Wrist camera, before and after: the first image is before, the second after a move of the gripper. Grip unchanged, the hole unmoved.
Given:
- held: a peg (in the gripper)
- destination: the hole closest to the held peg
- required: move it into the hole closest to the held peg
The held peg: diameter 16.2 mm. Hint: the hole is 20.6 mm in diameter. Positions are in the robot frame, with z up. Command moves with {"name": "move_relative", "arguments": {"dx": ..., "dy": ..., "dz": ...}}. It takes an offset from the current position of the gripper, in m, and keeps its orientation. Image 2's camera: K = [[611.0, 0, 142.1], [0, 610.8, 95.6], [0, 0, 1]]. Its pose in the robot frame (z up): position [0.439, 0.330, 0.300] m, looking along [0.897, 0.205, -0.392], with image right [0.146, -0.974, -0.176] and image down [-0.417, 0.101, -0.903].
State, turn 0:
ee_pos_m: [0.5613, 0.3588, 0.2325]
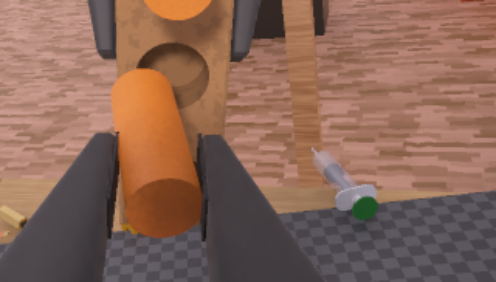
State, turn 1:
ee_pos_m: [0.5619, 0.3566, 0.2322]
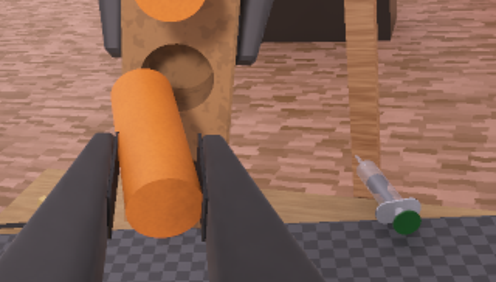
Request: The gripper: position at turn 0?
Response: [0.5613, 0.3588, 0.2325]

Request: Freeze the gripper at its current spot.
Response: {"name": "move_relative", "arguments": {"dx": 0.0000, "dy": 0.0000, "dz": 0.0000}}
